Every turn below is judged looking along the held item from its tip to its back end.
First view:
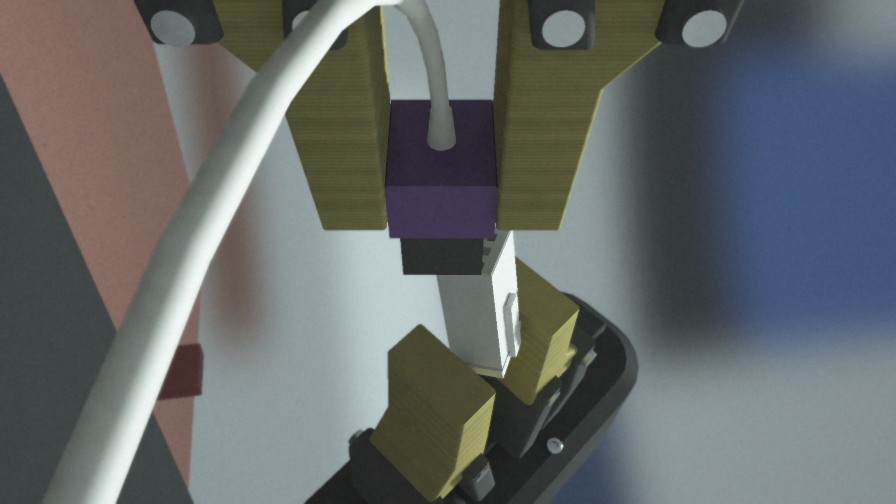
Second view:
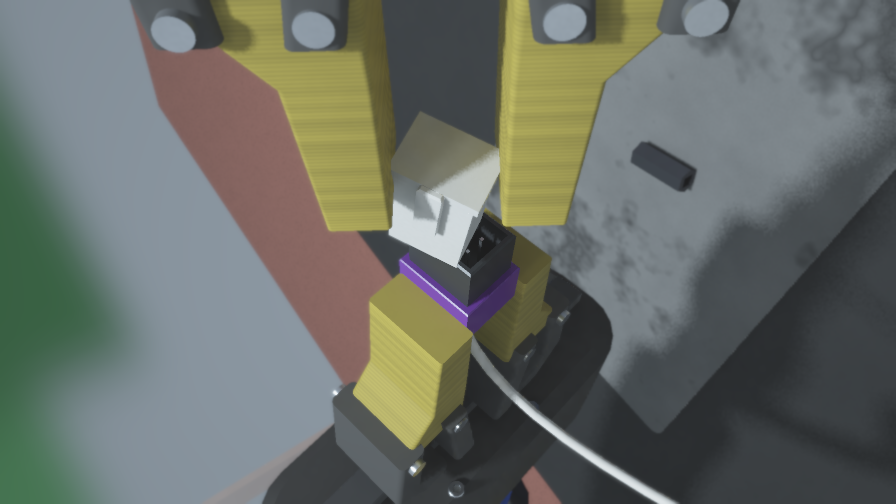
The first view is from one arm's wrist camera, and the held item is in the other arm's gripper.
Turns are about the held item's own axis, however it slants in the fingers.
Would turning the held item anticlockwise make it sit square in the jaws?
No
